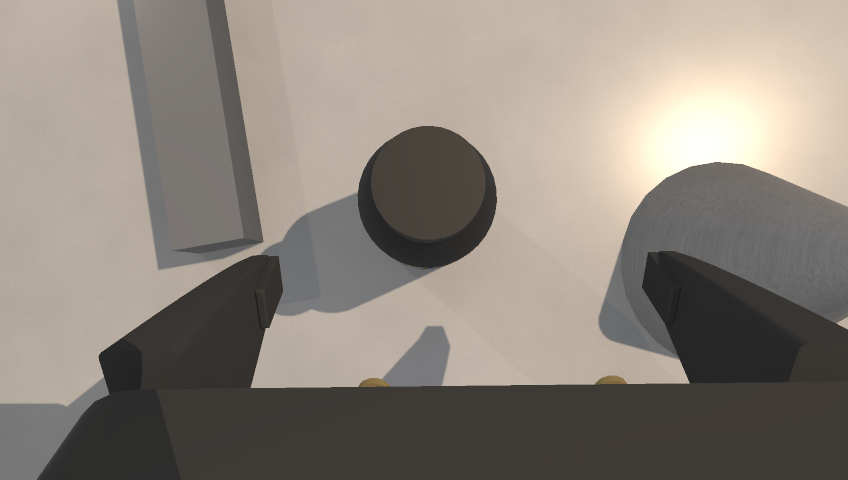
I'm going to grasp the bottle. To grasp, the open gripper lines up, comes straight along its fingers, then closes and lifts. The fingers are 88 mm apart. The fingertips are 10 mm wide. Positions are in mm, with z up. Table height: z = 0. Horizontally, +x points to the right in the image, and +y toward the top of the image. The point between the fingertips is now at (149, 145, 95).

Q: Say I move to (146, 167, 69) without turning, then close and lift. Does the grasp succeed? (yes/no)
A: yes

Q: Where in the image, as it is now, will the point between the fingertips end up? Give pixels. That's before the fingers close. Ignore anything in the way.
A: (445, 197)
